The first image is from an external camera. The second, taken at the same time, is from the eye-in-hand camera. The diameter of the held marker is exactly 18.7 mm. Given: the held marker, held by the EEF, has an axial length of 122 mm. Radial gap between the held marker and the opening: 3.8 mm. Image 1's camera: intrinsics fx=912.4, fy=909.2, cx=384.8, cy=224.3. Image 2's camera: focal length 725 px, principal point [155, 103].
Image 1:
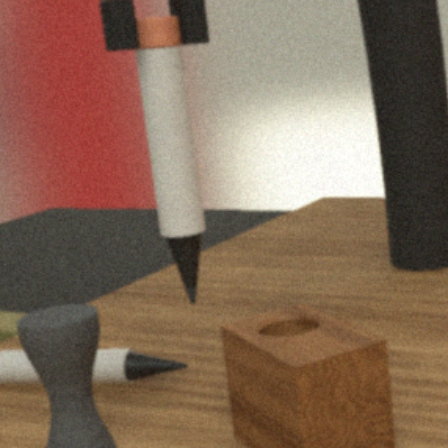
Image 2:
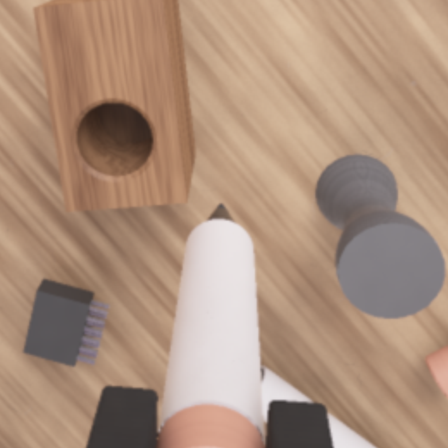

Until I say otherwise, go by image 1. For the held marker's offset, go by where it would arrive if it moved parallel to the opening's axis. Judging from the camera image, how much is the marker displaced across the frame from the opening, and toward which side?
39.8 mm toward the left
